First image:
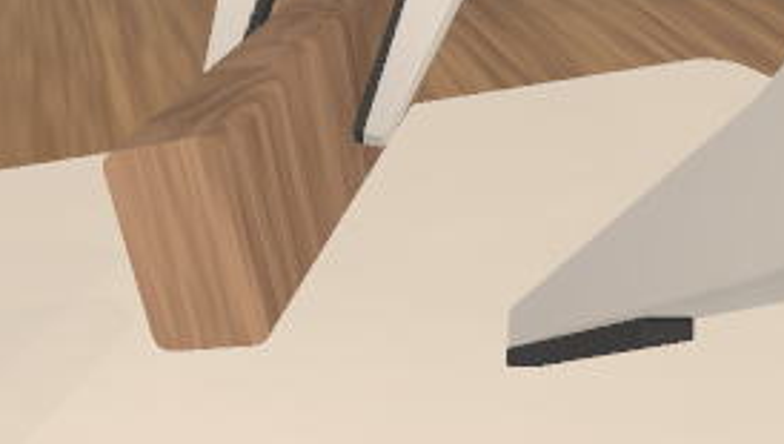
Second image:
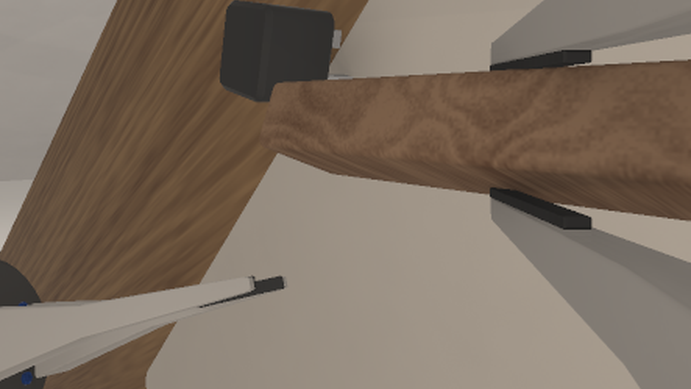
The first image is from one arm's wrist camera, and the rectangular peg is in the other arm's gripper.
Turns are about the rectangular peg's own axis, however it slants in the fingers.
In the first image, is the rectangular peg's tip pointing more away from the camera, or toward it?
toward
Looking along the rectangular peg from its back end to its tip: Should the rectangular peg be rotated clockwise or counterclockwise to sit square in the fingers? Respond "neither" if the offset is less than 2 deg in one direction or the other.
counterclockwise
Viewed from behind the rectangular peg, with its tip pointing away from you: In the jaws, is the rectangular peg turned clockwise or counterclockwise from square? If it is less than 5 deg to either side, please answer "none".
clockwise
